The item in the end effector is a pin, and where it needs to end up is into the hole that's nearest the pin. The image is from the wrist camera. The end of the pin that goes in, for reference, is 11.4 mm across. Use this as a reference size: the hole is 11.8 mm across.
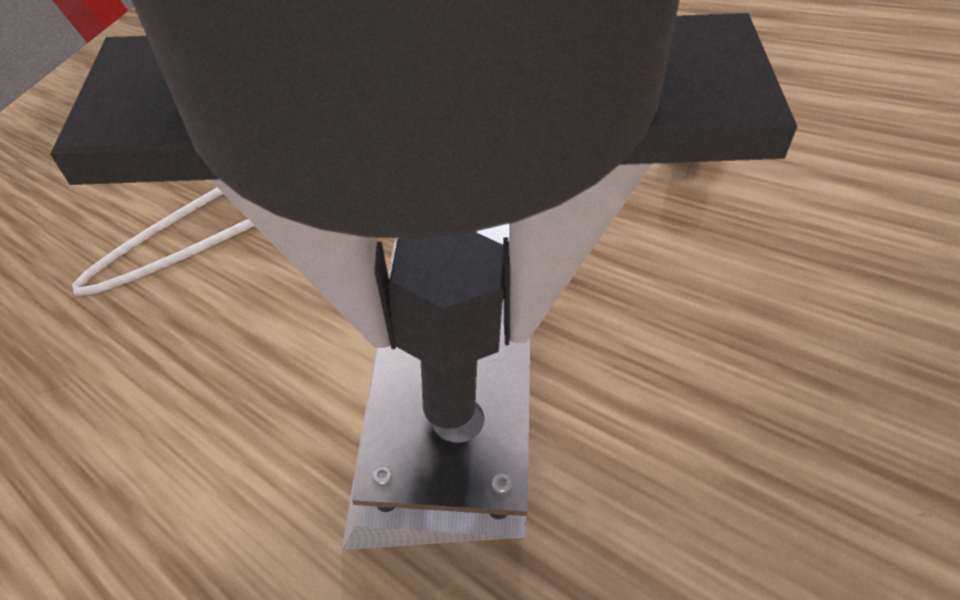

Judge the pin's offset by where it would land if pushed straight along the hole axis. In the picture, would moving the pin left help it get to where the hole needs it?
No
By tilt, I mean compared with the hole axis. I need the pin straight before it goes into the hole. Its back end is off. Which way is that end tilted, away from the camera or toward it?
Away from the camera.
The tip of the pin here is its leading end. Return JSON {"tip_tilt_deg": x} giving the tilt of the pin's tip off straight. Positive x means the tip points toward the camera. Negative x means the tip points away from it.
{"tip_tilt_deg": 4}
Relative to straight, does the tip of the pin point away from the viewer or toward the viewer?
toward
